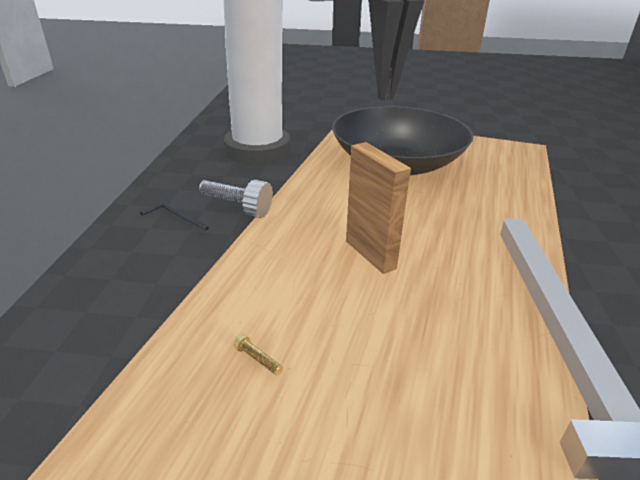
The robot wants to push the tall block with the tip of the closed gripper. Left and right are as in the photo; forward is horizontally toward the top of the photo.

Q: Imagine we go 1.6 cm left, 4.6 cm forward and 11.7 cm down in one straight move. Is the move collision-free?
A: No.
